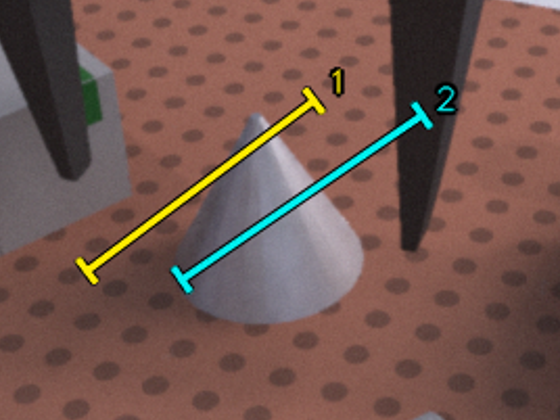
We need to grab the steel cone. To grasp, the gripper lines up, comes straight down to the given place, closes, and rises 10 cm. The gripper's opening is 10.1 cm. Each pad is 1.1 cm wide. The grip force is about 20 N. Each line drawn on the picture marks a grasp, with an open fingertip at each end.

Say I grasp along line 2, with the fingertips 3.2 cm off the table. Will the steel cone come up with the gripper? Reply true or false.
false
